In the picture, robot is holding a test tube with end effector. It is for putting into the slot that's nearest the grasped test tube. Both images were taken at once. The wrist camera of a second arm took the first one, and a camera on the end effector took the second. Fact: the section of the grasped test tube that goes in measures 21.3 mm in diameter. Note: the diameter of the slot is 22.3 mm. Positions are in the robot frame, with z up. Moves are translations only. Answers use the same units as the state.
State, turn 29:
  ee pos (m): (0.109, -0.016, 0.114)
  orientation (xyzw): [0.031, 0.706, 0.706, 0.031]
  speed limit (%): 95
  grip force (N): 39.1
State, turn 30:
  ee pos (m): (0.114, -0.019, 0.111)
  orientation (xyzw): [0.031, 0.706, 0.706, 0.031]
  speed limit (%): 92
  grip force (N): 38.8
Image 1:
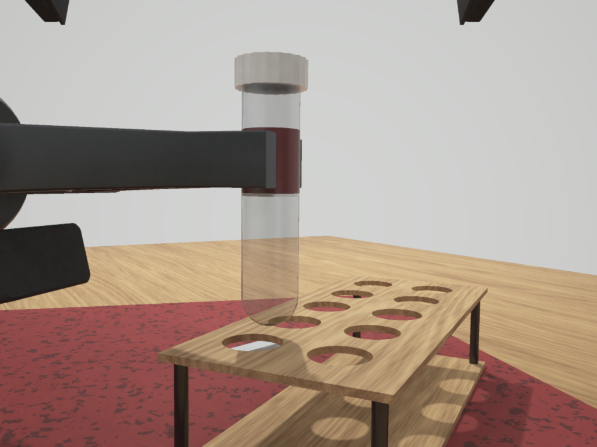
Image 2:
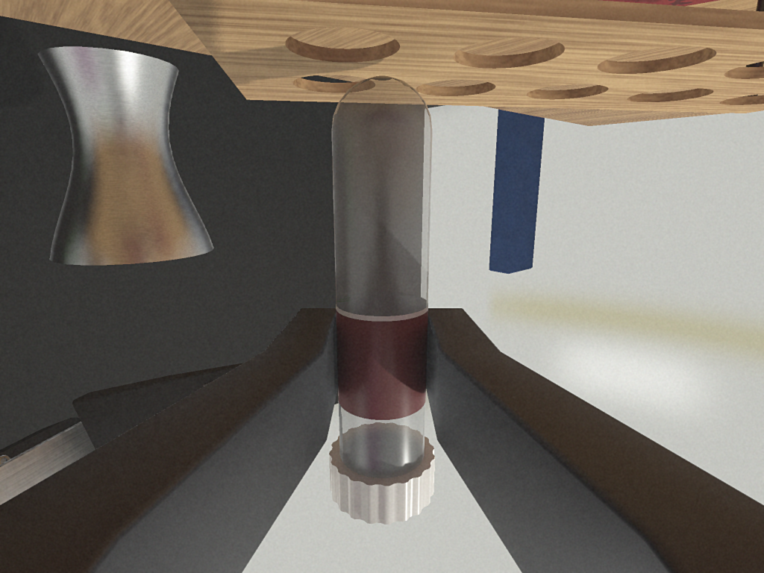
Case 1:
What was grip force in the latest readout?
38.8 N
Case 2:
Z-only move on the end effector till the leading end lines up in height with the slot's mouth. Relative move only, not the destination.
(0.000, 0.000, -0.005)
